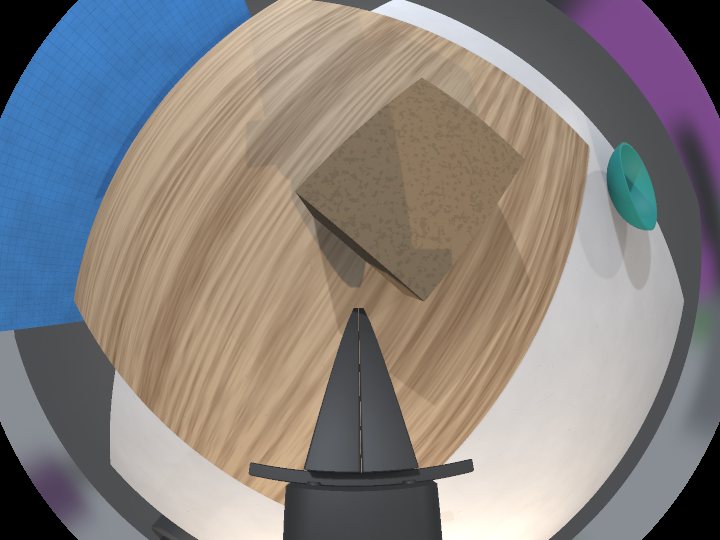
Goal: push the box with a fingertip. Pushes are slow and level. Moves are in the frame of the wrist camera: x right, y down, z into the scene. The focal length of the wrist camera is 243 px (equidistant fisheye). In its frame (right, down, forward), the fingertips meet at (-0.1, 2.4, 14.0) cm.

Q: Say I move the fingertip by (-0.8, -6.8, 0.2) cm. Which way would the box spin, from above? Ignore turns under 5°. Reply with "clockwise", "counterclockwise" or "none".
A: clockwise

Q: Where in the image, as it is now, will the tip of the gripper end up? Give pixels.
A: (344, 196)

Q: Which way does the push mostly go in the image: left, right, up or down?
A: up

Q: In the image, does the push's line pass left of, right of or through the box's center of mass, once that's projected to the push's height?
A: Left of it

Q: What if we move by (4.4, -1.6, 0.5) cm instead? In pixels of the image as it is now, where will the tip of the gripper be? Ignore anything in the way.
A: (429, 284)

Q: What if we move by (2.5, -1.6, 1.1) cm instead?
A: (398, 283)
